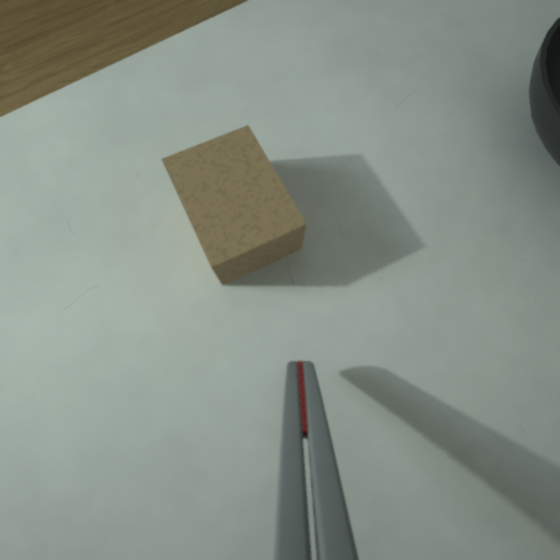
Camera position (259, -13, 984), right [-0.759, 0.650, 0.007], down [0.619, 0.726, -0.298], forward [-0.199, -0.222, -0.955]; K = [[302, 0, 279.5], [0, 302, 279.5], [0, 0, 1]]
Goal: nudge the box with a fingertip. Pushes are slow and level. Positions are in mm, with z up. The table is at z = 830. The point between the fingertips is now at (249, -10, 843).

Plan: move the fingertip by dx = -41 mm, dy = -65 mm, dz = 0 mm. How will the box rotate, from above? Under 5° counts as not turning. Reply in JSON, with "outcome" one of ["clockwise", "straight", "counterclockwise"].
{"outcome": "counterclockwise"}
